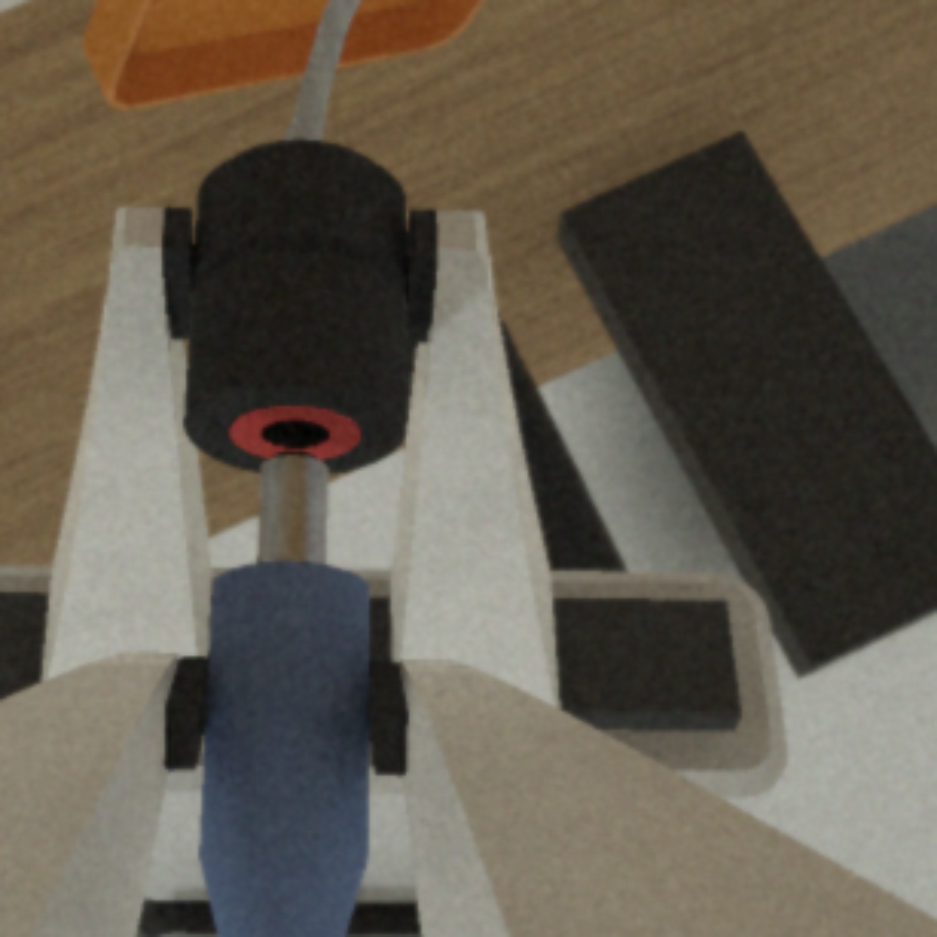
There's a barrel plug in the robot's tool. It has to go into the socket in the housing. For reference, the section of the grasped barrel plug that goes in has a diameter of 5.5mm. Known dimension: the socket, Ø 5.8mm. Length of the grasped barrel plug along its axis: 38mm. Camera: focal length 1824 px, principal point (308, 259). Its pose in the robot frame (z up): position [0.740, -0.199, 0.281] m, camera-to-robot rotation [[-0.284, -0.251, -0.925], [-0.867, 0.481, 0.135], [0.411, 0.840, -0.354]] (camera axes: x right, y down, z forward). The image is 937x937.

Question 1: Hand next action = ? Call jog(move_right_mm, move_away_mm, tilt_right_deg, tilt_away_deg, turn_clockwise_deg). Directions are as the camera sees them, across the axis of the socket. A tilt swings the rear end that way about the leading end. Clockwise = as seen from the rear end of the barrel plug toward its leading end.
jog(0.0, 0.0, 0, 0, 0)

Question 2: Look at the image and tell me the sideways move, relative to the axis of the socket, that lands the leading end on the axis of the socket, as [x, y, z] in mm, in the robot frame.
[0.0, 0.0, 0.0]

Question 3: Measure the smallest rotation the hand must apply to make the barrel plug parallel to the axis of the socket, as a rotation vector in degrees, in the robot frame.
[0, 0, 0]

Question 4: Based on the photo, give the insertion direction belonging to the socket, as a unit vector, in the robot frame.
[-0.25, -0.37, -0.90]

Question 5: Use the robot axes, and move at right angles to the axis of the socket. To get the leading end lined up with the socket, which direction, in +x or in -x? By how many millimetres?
0.0 mm
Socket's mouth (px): (295, 433)
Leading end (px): (294, 459)
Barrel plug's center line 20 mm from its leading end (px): (287, 702)
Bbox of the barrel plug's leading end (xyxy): [271, 450, 318, 469]
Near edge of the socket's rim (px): (295, 419)
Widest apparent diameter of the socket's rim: 70 px
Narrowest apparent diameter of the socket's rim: 29 px
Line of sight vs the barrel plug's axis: 66°
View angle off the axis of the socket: 65°
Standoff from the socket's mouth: 2.3 mm
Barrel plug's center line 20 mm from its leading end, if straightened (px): (287, 702)
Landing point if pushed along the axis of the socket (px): (295, 433)
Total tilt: 0°
